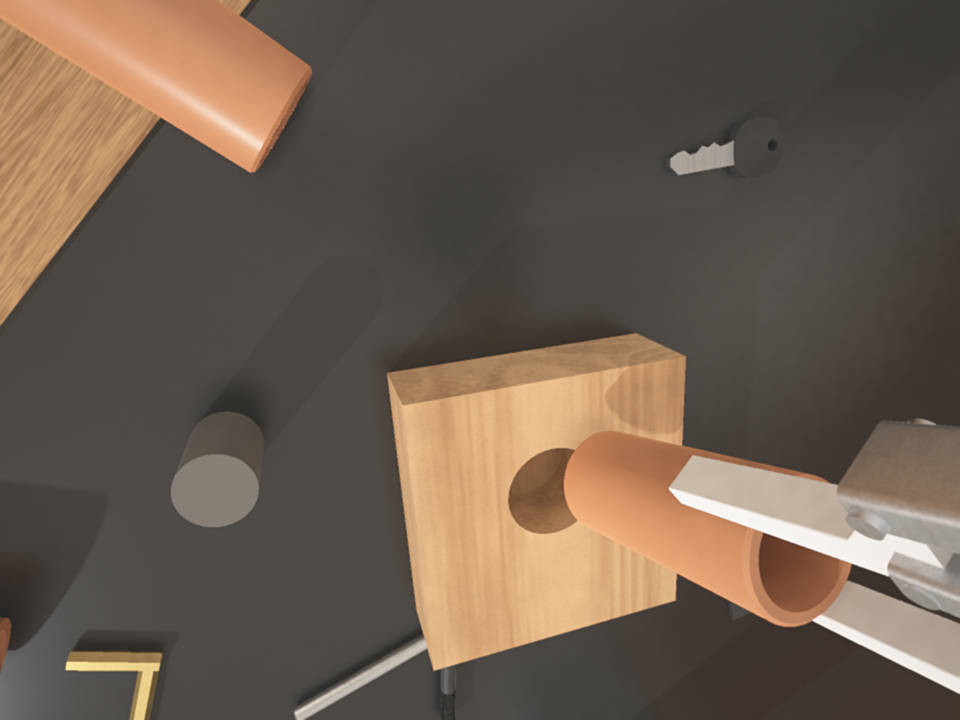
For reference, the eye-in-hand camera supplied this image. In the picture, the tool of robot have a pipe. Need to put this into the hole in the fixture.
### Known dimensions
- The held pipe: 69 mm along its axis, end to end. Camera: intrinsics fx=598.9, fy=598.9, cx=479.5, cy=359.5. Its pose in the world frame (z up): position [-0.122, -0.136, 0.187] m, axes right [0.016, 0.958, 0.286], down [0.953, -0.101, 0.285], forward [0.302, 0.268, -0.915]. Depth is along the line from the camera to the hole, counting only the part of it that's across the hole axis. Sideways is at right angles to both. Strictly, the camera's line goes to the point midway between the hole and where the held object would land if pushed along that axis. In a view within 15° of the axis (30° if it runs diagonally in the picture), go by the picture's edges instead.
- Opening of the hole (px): (553, 491)
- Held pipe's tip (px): (607, 480)
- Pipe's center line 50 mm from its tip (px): (732, 525)
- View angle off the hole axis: 38°
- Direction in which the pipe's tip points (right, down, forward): [-0.37, -0.02, 0.93]
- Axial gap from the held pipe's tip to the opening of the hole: 11 mm
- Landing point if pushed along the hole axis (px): (591, 464)

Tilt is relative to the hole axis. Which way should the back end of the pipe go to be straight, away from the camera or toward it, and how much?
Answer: Away from the camera, 8 degrees.

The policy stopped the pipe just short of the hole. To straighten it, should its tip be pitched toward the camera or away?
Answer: Its tip should be pitched toward the camera.

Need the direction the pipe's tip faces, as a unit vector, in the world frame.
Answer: [0.25, -0.10, -0.96]

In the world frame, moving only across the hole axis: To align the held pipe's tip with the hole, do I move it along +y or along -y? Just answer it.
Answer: -y

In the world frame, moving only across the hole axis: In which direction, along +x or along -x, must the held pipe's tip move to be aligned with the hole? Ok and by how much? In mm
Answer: +x, 8 mm

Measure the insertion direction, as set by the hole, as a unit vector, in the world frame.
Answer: [0.00, 0.00, -1.00]

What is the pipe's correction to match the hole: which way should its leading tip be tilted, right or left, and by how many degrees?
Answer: Right, 14 degrees

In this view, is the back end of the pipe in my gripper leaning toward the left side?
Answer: No
